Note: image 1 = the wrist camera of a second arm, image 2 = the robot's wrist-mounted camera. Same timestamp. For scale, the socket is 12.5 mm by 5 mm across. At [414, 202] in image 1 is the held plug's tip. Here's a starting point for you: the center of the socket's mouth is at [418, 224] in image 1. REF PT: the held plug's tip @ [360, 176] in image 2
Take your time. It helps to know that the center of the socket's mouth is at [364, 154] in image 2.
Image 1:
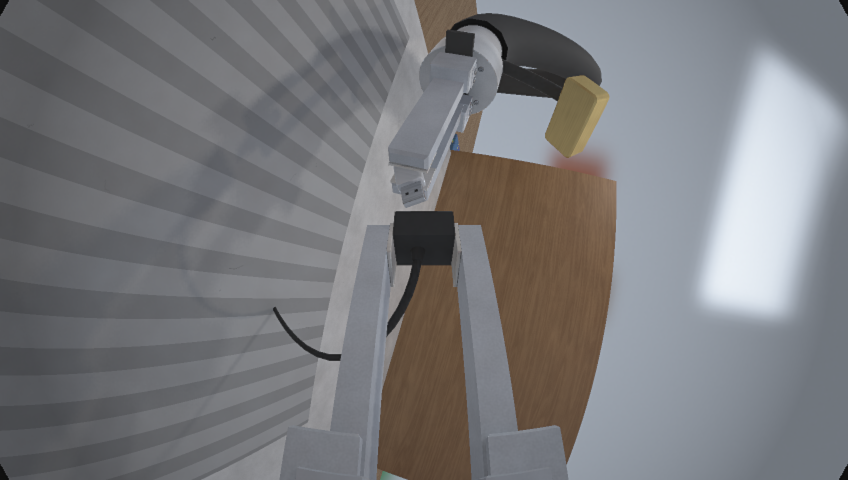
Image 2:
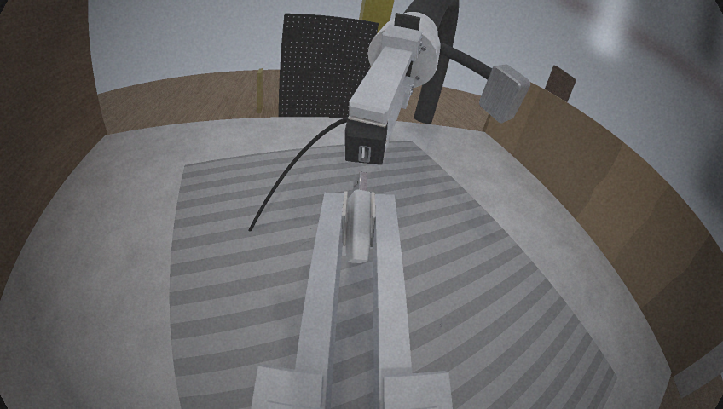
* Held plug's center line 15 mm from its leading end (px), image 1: [410, 182]
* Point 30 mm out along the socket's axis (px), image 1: [419, 183]
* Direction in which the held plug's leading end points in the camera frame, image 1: [0.17, 0.83, -0.53]
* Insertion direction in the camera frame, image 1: [0.00, 0.79, -0.61]
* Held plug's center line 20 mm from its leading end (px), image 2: [358, 208]
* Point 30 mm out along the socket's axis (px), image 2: [358, 194]
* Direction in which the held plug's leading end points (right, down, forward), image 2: [0.03, -0.93, 0.36]
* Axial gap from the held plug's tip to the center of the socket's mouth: 16 mm
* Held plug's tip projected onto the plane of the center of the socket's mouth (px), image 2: [363, 156]
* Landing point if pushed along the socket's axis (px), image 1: [413, 225]
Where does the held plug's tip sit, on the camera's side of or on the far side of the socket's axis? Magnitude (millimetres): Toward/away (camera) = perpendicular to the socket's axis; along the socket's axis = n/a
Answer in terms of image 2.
2 mm to the far side
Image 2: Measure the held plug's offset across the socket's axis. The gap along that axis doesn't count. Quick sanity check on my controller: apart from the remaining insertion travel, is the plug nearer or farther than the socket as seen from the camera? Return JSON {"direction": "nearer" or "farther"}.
{"direction": "farther"}
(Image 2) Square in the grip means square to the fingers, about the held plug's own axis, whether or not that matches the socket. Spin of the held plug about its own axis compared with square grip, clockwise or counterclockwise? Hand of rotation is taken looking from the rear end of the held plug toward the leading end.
Clockwise
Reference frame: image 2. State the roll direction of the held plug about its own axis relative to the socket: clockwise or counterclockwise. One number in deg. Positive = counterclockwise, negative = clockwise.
-19
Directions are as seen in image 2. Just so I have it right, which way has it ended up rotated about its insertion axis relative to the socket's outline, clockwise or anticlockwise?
Clockwise
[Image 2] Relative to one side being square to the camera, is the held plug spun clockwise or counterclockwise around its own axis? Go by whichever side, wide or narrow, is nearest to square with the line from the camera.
Clockwise
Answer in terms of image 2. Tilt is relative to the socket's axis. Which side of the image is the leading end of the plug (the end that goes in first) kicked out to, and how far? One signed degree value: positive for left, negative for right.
6°
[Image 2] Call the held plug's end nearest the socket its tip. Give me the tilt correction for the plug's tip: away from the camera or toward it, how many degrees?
Away from the camera, 10°
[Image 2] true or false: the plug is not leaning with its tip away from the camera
true
